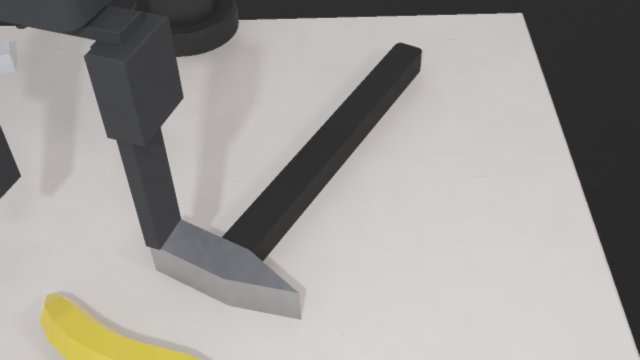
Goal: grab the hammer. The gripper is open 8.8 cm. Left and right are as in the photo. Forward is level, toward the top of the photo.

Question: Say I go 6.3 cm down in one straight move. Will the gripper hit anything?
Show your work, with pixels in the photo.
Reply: Path of the gripper's tip: (81, 210) to (108, 288)
Height above the table: 8.8 cm to 2.4 cm
Nothing is in the way.
Answer: No.
